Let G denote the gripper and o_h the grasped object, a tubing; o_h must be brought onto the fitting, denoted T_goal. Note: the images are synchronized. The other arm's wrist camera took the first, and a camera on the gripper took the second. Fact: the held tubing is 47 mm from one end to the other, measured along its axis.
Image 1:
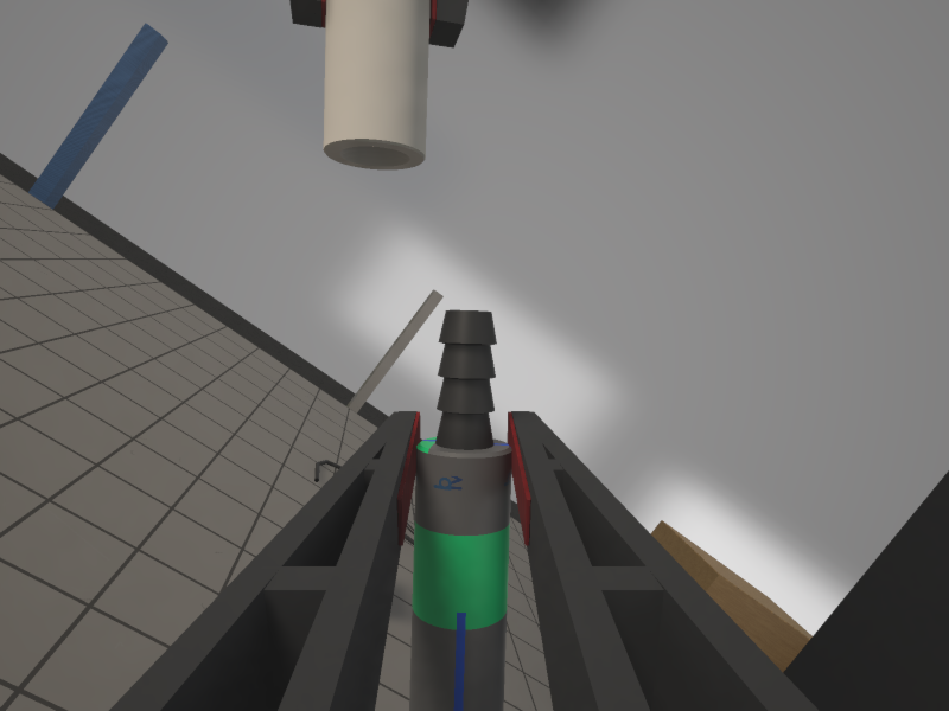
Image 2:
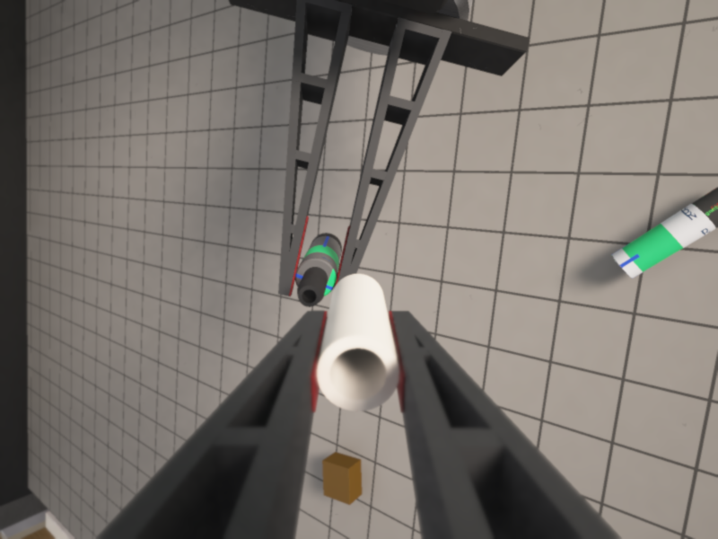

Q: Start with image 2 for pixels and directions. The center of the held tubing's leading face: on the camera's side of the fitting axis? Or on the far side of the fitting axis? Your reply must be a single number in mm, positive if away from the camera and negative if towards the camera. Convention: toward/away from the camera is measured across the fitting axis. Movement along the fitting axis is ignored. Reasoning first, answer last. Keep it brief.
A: Image 2: leading end at (357, 298), fitting at (309, 296)
Image 1: leading end at (375, 157), fitting at (468, 311)
Let g be the gap along the axis, d the offset away from image 2's camera, and s the offset to the right in image 2
s ≈ 15.2 mm
In image 2 it looks -4.0 mm out along the axis: 0.32 g + 0.93 d - 0.15 s = -4.0
In image 1 it looks 22.7 mm out along the axis: 1.0 g - 0.04 d = 22.7
Solving: g = 22.3 mm, d = -9.5 mm
Answer: -9.5
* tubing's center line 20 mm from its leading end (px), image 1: (378, 19)
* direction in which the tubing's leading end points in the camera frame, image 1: [-0.03, 1.00, 0.06]
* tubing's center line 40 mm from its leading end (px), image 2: (358, 357)
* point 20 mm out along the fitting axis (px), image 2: (301, 316)
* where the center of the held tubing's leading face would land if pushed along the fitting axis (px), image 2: (357, 278)
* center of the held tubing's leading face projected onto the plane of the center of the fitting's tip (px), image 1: (371, 305)
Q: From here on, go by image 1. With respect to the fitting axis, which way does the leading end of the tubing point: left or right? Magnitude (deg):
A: 0 deg
